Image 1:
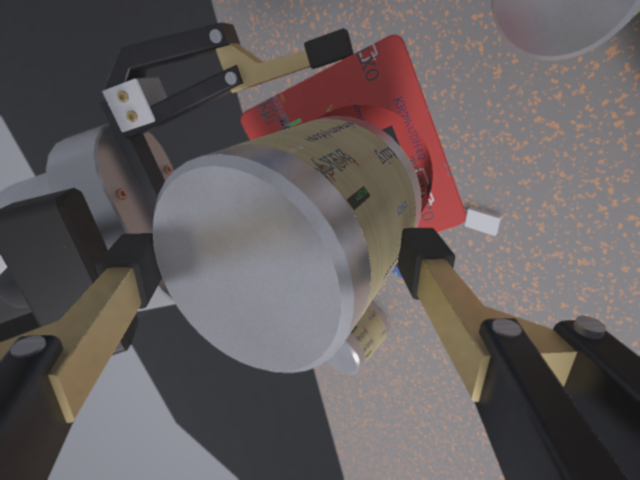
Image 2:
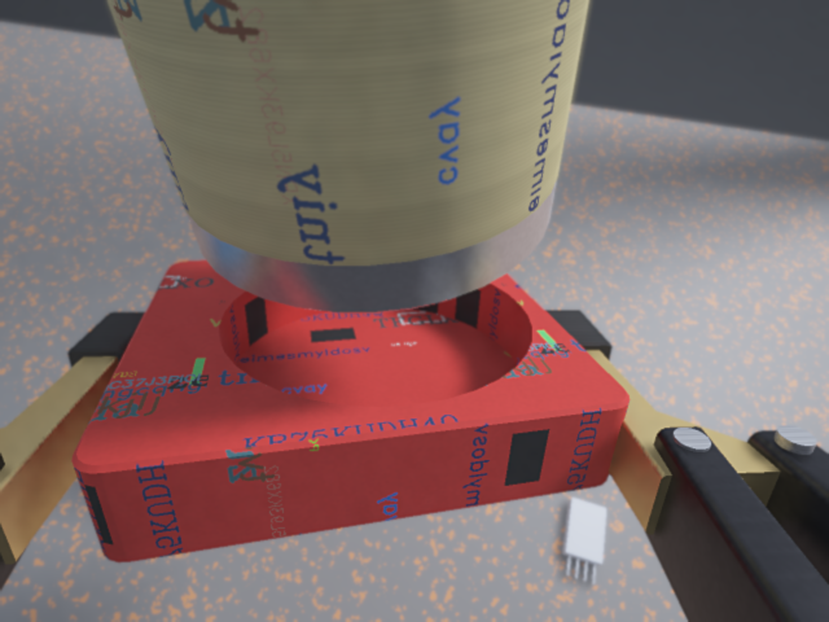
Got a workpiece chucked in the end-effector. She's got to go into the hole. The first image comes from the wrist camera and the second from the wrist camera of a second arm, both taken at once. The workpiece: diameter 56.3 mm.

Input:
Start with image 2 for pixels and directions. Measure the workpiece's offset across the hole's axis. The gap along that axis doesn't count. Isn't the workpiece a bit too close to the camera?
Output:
Yes
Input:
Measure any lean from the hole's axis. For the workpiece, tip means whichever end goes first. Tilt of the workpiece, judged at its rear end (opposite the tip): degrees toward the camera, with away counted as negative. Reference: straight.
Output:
15°
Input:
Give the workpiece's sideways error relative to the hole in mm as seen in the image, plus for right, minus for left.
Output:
-0.9 mm
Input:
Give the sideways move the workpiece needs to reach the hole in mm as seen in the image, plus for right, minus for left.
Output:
+0.9 mm
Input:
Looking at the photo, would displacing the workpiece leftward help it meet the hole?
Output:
No
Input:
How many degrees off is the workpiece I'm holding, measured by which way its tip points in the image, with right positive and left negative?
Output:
5°
